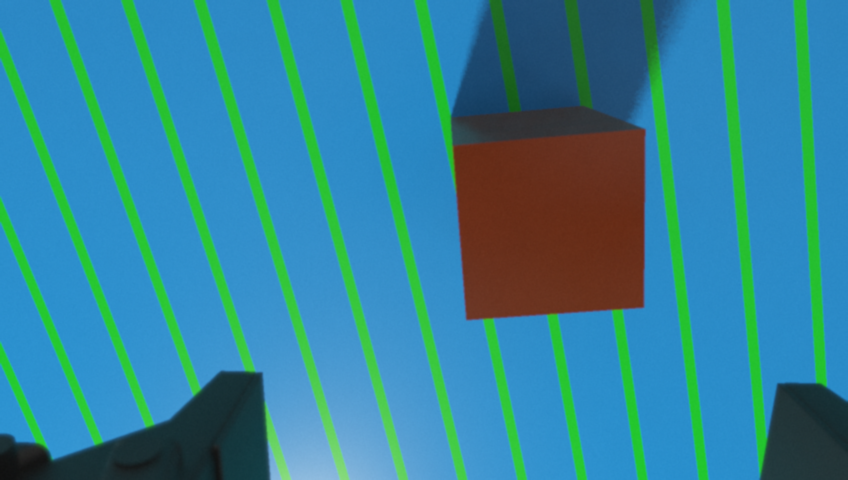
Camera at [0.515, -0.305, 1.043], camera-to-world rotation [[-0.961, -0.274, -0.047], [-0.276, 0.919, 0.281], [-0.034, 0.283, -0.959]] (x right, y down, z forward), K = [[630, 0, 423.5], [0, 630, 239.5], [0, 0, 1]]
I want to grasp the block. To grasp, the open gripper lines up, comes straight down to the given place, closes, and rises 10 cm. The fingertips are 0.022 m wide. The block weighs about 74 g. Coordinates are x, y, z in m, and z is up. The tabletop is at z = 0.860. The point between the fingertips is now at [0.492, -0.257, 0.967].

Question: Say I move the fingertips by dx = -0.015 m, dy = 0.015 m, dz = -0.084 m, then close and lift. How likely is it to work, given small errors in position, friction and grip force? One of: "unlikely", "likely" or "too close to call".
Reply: unlikely
